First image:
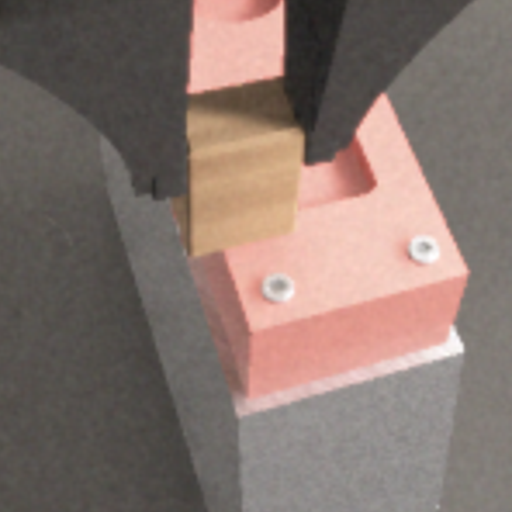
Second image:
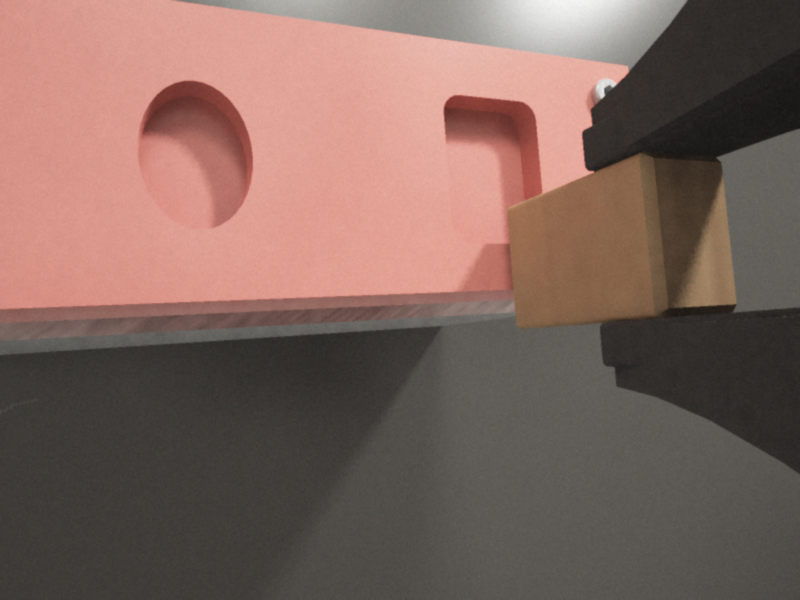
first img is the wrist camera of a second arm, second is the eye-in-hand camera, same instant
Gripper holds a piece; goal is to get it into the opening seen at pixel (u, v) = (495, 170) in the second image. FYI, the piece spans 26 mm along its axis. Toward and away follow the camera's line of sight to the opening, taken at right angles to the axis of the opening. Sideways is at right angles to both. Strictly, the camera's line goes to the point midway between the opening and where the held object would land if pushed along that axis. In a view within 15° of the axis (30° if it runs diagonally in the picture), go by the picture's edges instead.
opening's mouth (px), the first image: (305, 168)
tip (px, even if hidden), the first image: (233, 218)
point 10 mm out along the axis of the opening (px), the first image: (309, 129)
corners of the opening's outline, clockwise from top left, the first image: (230, 146), (350, 120), (381, 191), (257, 220)
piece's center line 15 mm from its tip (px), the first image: (234, 160)
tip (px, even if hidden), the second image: (541, 267)
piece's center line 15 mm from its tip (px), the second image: (618, 250)
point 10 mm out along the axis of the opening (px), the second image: (539, 146)
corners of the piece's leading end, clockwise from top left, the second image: (508, 214), (564, 215), (574, 319), (517, 322)
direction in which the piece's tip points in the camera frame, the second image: [-0.39, 0.09, 0.92]
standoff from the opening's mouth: 0.1 mm
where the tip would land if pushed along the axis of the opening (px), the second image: (541, 267)
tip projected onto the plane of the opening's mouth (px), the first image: (233, 219)
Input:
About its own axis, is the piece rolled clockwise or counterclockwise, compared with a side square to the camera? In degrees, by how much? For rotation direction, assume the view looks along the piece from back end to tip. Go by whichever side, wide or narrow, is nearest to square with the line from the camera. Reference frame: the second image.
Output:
10 degrees clockwise
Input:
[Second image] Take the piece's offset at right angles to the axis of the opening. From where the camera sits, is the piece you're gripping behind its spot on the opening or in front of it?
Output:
Behind
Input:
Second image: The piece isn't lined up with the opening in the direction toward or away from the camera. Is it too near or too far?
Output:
Too far
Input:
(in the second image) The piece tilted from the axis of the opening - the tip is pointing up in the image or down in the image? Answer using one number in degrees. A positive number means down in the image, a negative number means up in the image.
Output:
0
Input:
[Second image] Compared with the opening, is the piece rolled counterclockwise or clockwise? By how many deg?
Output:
0 degrees
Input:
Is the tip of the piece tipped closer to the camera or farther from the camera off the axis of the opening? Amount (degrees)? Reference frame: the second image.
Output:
0 degrees
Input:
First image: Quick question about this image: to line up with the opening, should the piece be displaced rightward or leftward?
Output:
It should be displaced rightward.
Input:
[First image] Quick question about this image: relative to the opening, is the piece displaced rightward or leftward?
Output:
It's displaced leftward.
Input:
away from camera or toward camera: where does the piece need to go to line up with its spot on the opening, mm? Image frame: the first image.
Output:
away from camera, 10.5 mm
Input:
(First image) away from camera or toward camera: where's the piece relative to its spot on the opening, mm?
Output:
toward camera, 10.5 mm
